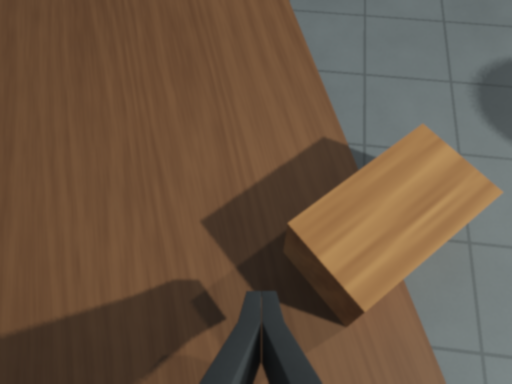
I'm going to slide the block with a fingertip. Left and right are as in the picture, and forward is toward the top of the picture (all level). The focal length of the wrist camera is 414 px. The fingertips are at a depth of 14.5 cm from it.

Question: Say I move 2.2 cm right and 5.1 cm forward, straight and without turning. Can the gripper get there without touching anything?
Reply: No.

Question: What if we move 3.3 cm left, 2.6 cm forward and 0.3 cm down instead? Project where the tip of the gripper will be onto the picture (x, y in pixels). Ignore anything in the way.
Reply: (174, 242)

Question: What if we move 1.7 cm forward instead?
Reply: (260, 265)
